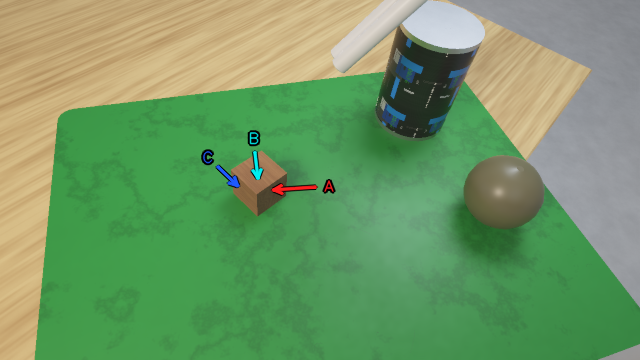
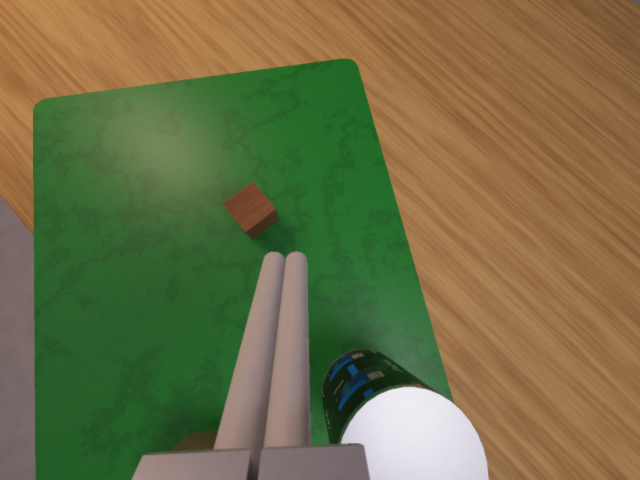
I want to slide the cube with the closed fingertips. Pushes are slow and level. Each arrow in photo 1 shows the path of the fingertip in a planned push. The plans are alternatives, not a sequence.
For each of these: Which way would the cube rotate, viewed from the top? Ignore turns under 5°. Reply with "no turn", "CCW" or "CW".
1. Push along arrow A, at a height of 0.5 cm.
CW
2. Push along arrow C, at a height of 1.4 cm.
CCW
